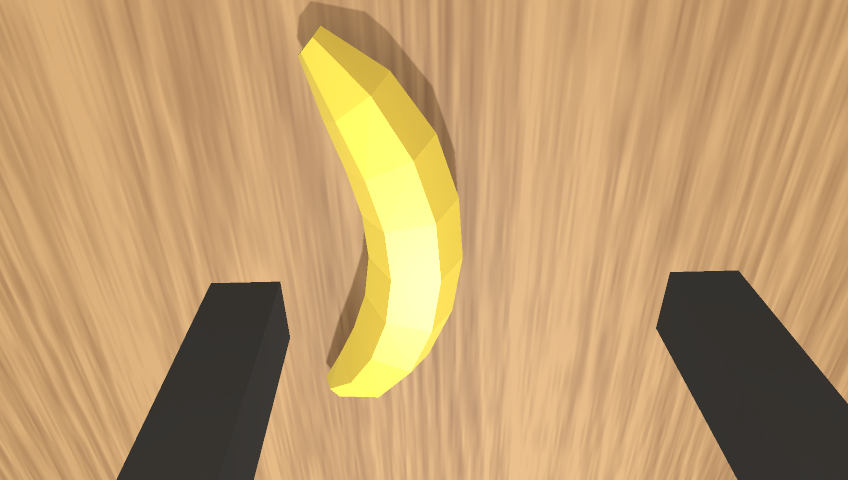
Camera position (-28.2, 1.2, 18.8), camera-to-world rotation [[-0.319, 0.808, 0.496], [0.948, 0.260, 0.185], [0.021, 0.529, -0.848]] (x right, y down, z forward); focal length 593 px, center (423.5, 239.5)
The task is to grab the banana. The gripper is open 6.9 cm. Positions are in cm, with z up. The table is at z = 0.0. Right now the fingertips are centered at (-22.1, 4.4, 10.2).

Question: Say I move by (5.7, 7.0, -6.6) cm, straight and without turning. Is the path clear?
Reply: Yes.

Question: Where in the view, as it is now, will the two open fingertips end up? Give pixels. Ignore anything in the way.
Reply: (487, 358) and (685, 353)
